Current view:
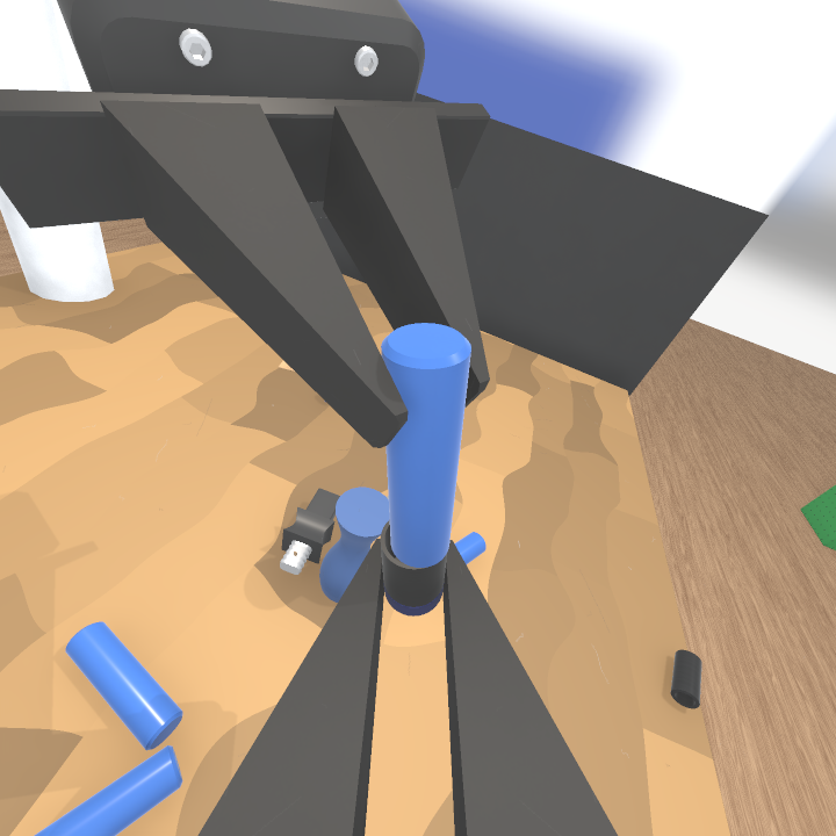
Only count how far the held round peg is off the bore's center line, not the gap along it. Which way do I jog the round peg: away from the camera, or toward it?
away
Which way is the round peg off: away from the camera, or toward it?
toward
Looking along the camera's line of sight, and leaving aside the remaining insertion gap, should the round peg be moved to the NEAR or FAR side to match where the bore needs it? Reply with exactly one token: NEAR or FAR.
FAR
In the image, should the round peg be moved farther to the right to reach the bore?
No
